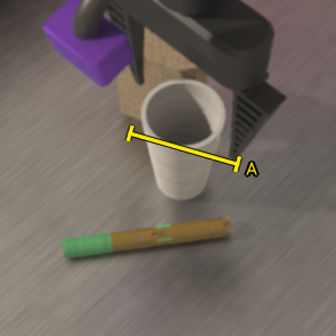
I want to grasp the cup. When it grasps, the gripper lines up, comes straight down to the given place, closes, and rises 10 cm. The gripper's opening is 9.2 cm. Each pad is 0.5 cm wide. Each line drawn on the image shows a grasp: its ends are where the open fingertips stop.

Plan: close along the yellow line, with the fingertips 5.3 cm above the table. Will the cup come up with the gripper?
Yes
